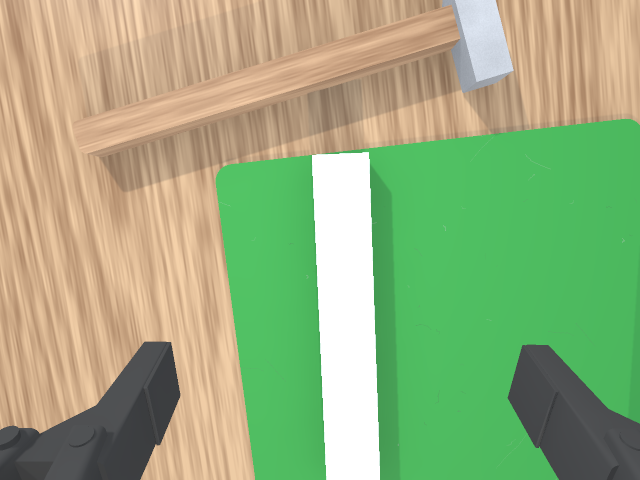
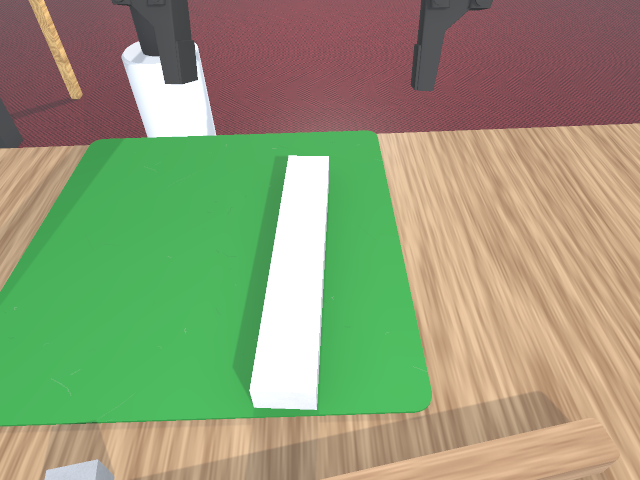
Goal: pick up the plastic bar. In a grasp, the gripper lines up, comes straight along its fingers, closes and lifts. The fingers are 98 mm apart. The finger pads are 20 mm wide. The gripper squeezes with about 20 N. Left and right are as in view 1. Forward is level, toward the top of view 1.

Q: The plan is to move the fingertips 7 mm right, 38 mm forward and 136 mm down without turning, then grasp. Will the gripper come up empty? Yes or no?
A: No
